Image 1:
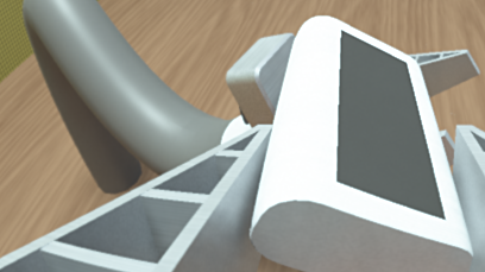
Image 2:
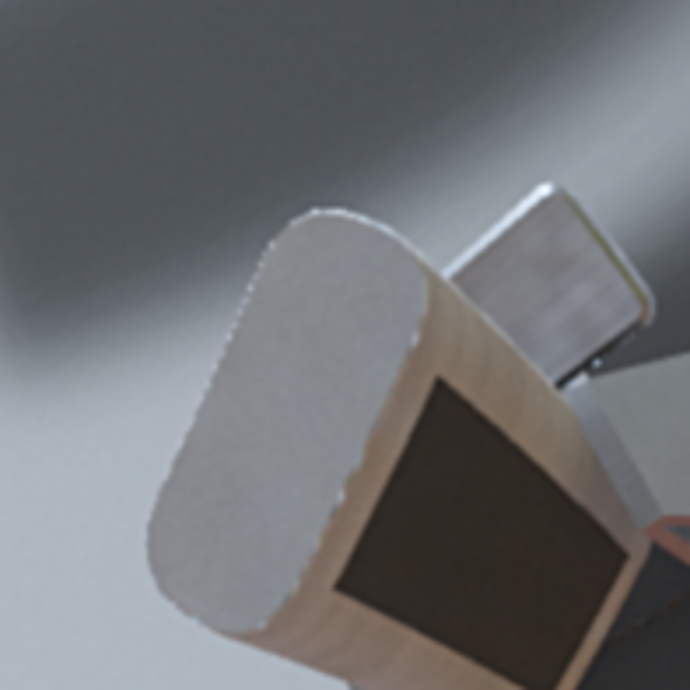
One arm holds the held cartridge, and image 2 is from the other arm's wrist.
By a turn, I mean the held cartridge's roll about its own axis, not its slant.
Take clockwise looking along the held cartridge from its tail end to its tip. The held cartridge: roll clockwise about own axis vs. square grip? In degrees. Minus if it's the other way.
30

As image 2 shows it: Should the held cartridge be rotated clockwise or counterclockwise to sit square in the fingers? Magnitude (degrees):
Clockwise, 30°

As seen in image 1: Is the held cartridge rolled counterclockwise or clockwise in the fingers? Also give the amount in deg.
Clockwise, 30°
